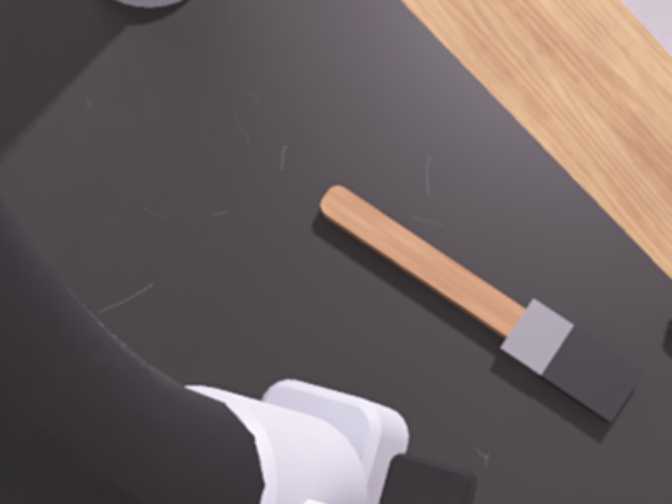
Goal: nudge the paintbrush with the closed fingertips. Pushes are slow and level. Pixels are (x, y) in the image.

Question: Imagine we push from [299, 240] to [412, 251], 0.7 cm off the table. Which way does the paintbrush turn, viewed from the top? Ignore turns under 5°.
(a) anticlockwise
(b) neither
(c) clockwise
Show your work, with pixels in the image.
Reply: In the image, it goes mostly right.
The center of mass is at [494, 310].
The push's line passes above the center of mass.
Pushing right, above the center of mass, turns it clockwise.
Answer: c
